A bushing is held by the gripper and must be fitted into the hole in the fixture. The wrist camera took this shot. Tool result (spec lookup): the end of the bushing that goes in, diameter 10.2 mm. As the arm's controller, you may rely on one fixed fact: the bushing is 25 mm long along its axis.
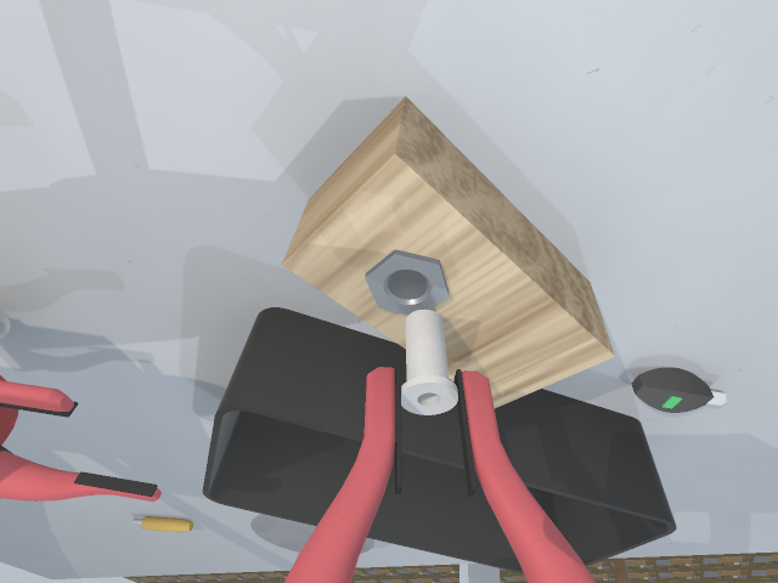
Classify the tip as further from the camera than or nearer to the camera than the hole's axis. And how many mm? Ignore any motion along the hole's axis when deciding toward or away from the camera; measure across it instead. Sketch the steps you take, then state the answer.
Tip at [423, 322], hole at [407, 287]
Gap along the axis ≈ 2.2 mm
Pushed straight in, it lands at [423, 316]
Its miss has a component of 27.6 px further from the camera
Scale that way ≈ 2.65 px/mm
Offset = 27.6 / 2.65 = 10.4 mm
=> 10.4 mm further
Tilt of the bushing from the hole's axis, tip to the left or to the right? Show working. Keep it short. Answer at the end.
Tip at [423, 322]
20 mm back along its center line: [427, 383]
If it were straight, that would be at [420, 382]
The difference has a component of 7.6 px to the right
At about 4.15 px/mm, that's 7.6 / 4.15 = 1.8 mm
Its back end leans asin(1.8 / 20) = 5° that way, so its tip points to the left
=> Left
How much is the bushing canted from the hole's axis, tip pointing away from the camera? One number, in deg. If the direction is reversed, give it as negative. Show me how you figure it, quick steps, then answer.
Tip at [423, 322]
20 mm back along its center line: [427, 383]
If it were straight, that would be at [420, 382]
The difference has a component of 0.2 px further from the camera
At about 2.44 px/mm, that's 0.2 / 2.44 = 0.1 mm
Its back end leans asin(0.1 / 20) = 0° that way
=> 0
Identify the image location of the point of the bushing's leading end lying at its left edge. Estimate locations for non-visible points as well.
[405, 322]
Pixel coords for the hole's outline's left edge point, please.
[387, 286]
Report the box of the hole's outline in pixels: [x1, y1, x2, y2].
[387, 272, 427, 302]
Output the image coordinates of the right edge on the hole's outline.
[427, 289]
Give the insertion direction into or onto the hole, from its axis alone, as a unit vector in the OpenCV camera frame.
[0.10, -0.69, 0.71]
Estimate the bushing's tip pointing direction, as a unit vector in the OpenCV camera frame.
[0.01, -0.70, 0.71]
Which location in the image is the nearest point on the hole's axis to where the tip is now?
[406, 293]
